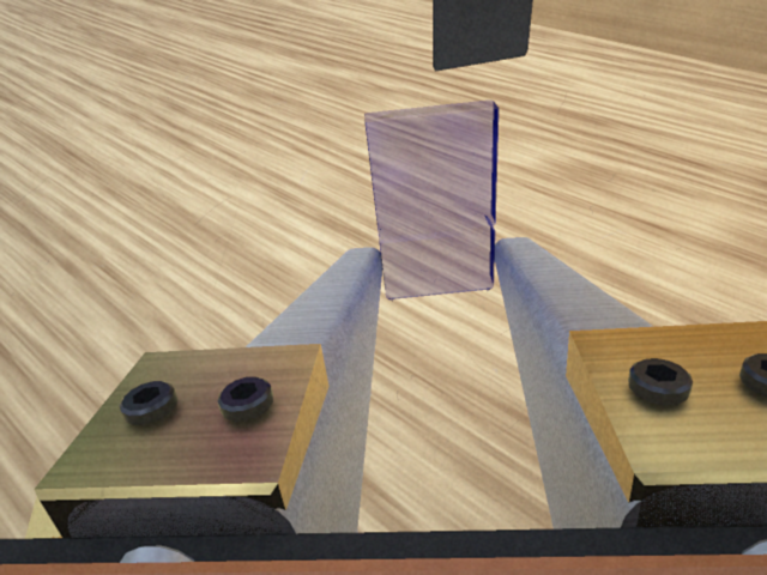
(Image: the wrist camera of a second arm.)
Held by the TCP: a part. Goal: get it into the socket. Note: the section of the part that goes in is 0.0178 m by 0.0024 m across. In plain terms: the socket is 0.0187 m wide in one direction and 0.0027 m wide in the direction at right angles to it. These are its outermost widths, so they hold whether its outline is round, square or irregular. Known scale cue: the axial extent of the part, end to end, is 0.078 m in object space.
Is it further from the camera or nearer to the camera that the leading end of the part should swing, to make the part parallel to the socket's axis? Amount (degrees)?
further, 1 degree

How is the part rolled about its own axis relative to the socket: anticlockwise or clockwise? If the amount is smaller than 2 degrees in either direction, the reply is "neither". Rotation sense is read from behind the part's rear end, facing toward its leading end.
anticlockwise

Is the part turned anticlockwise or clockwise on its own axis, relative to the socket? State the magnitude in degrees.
anticlockwise, 25 degrees

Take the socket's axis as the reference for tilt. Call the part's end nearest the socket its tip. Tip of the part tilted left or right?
Left

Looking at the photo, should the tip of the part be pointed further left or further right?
It should be pointed further right.

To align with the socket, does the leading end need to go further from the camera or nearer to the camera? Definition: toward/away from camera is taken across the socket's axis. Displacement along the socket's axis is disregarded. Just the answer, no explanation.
nearer

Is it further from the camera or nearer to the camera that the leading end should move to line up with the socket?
nearer
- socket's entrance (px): (430, 110)
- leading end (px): (477, 62)
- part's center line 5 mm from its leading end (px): (479, 26)
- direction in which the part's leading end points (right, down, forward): [0.04, 0.81, 0.58]
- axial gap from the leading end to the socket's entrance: 6.2 mm
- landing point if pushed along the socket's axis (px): (477, 103)
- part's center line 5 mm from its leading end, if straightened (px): (477, 26)
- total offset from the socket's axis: 8.0 mm
